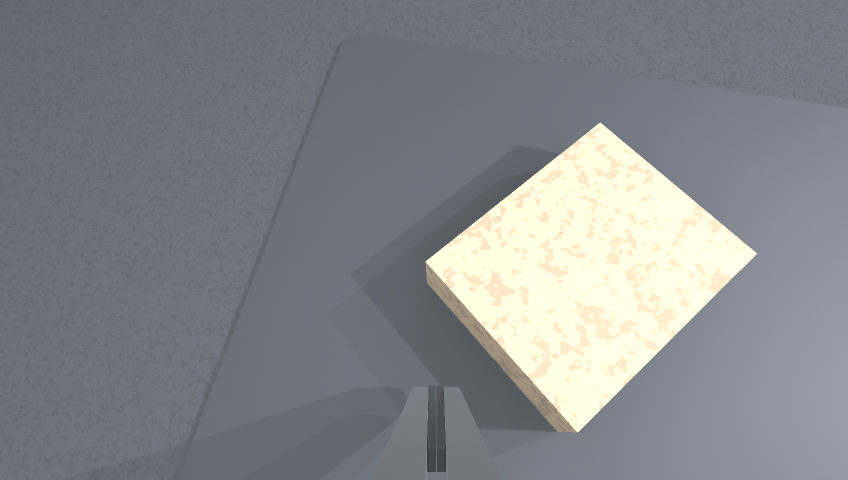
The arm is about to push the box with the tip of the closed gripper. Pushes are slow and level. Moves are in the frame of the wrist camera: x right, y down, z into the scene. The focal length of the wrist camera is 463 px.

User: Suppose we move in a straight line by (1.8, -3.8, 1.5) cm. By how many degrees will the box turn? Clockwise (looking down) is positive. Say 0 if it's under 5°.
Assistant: 14

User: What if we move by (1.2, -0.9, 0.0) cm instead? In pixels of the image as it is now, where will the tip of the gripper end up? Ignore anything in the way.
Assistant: (469, 370)

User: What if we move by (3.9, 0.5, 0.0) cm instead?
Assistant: (550, 411)
